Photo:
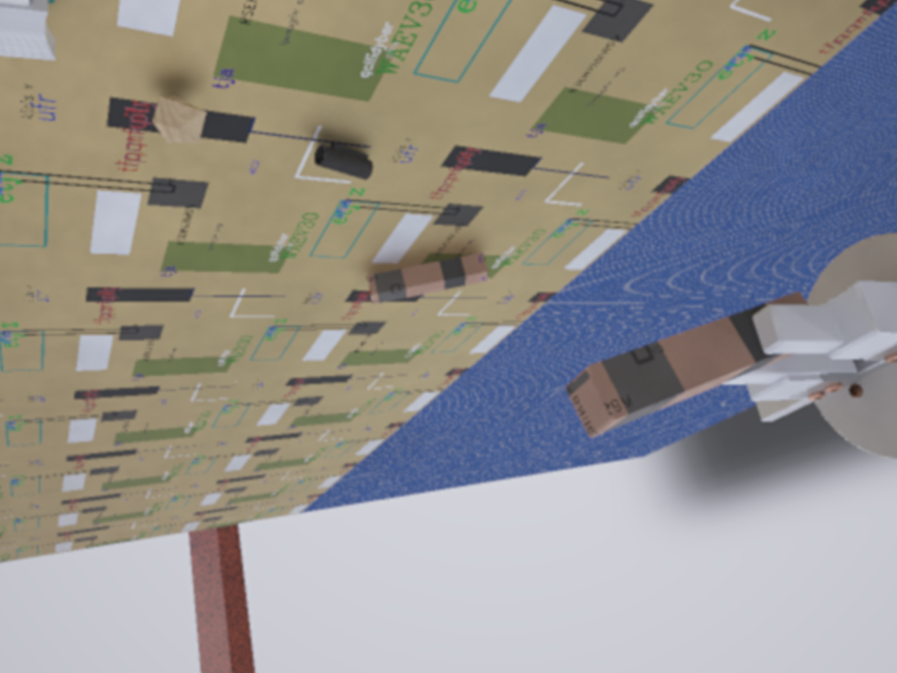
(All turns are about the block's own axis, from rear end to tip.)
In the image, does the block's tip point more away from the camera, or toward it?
toward
